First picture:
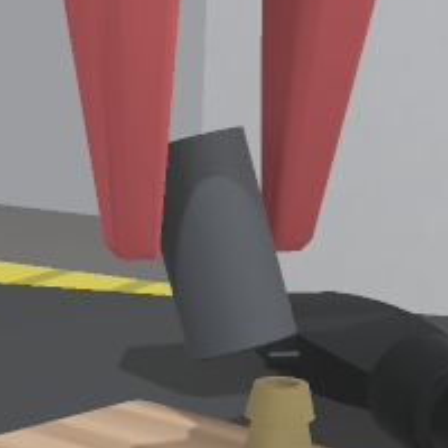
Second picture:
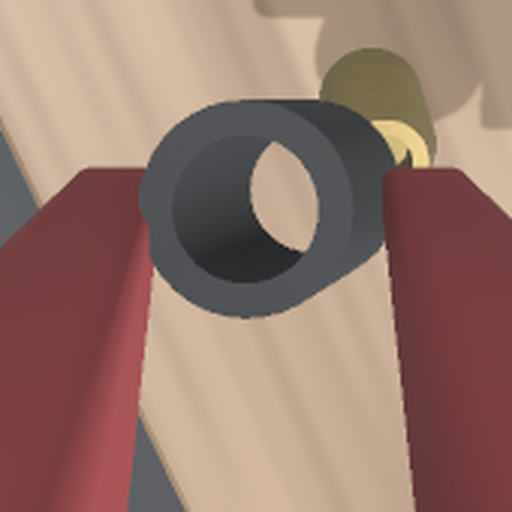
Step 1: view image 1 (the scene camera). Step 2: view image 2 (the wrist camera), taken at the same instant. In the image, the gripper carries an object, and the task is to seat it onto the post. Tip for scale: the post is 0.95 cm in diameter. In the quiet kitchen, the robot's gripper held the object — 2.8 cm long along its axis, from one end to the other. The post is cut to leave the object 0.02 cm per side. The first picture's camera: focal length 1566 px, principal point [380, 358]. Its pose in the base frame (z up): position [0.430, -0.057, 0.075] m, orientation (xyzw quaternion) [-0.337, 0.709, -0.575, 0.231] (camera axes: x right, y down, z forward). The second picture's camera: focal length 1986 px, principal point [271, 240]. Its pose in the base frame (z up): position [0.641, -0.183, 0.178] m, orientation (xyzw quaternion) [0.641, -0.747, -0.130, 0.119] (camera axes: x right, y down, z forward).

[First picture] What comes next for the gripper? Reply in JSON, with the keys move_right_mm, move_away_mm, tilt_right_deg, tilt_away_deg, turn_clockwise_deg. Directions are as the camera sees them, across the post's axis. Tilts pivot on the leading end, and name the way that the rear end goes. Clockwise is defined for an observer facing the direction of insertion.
{"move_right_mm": 5.1, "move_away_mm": 3.5, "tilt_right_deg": 17, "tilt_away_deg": -9, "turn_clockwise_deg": 0}
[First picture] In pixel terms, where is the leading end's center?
[244, 347]
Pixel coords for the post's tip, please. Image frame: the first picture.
[281, 383]
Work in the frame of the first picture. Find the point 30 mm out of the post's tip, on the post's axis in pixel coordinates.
[292, 161]
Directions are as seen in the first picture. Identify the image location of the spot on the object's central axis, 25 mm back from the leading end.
[194, 162]
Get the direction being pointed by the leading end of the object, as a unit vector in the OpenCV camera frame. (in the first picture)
[0.25, 0.96, 0.10]
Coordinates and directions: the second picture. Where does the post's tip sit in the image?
[384, 162]
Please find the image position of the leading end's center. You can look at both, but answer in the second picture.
[311, 190]
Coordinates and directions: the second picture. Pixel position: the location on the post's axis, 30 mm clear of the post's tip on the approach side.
[412, 298]
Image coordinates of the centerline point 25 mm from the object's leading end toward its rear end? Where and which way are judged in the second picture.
[252, 207]
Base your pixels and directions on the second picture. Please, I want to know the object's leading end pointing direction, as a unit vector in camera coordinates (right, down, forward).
[0.18, -0.07, 0.98]
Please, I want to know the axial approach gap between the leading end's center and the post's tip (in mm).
6 mm
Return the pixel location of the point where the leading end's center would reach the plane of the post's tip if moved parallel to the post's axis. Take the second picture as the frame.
[309, 168]
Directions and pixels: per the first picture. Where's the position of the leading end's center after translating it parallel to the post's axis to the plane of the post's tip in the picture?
[242, 388]
